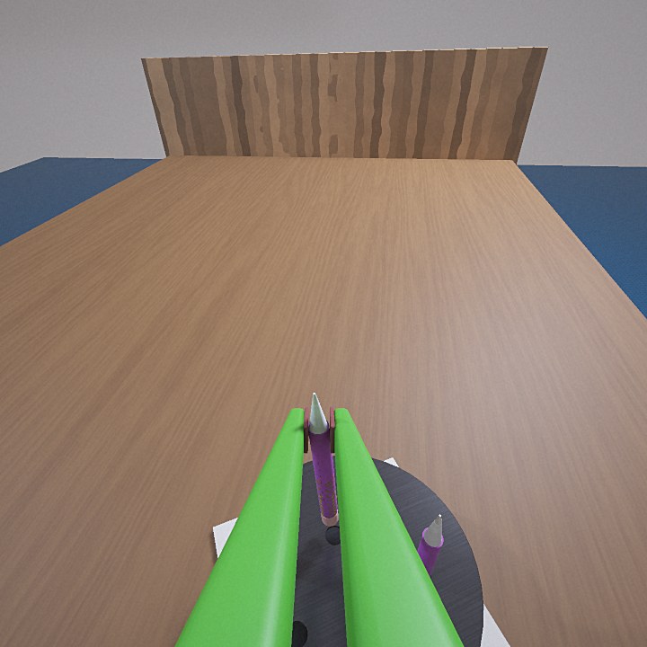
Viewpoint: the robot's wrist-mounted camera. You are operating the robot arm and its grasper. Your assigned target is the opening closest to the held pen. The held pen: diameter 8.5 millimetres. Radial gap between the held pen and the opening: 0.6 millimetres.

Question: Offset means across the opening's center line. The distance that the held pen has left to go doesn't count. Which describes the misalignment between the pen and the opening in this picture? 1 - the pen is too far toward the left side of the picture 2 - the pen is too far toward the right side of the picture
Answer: 1

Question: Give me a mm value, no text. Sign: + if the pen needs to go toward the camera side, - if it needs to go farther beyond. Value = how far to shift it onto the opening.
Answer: 3.9

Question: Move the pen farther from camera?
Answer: No

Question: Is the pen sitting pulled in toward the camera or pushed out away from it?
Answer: Pushed out away from the camera, 3.9 mm.

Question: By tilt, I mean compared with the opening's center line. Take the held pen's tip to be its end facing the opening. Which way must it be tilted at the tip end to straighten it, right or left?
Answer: left
